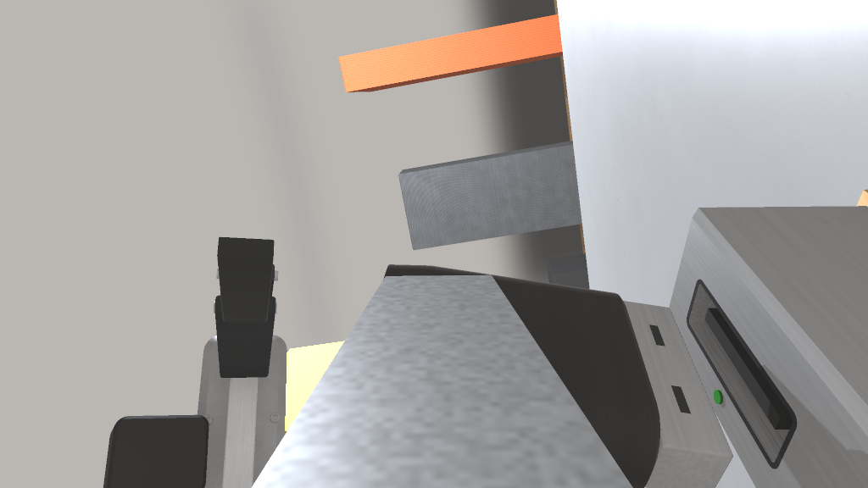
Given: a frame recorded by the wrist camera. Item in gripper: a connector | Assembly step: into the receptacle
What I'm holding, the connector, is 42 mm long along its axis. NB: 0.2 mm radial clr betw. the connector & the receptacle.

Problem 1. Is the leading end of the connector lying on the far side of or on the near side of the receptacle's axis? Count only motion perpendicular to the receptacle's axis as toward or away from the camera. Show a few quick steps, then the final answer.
Tip at [687, 390], receptacle at [731, 362]
Gap along the axis ≈ 8.2 mm
Pushed straight in, it lands at [750, 390]
Its miss has a component of 15.2 px to the near side
Scale that way ≈ 3.86 px/mm
Offset = 15.2 / 3.86 = 3.9 mm
=> Near side
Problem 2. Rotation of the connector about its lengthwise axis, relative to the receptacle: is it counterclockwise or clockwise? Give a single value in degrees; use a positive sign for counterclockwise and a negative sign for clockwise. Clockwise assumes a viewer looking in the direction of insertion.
+1
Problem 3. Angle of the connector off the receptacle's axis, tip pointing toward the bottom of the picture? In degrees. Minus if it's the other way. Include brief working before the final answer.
Tip at [687, 390]
10 mm back along its center line: [610, 378]
If it were straight, that would be at [610, 390]
The difference has a component of 12.3 px toward the top of the picture
At about 7.91 px/mm, that's 12.3 / 7.91 = 1.6 mm
Its back end leans asin(1.6 / 10) = 9° that way, so its tip points toward the bottom of the picture
=> +9
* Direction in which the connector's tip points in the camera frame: [0.99, 0.15, -0.03]
